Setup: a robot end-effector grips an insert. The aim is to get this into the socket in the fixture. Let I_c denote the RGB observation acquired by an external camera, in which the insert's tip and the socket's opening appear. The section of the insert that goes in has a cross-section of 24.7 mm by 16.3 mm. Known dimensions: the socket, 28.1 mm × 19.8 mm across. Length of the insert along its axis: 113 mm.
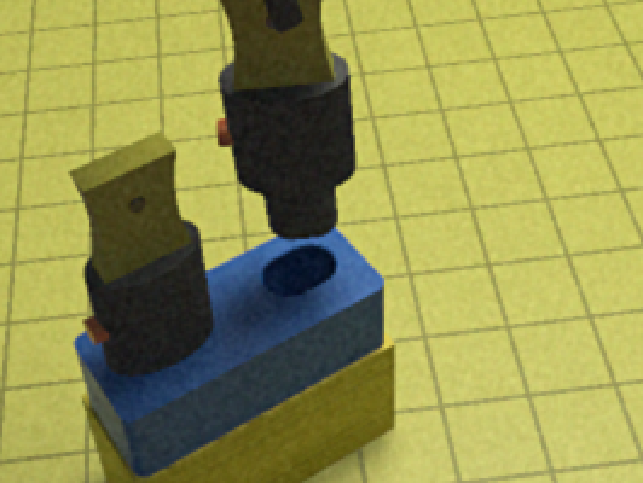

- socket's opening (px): (299, 269)
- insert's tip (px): (303, 221)
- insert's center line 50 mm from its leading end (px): (290, 123)
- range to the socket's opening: 44.2 cm
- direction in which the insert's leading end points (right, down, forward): [0.09, 0.66, 0.74]
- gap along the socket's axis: 23 mm
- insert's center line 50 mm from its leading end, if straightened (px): (295, 113)
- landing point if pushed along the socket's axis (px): (306, 265)

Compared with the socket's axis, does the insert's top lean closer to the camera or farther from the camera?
closer

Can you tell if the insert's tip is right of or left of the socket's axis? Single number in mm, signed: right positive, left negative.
3

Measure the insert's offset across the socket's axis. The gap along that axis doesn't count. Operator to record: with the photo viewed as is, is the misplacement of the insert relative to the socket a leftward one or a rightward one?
Rightward

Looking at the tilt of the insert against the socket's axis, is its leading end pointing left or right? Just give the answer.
right

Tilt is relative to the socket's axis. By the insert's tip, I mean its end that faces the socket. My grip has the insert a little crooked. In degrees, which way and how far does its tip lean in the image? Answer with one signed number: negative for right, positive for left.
-2°

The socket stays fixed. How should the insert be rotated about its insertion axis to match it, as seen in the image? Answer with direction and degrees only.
counterclockwise 30 degrees
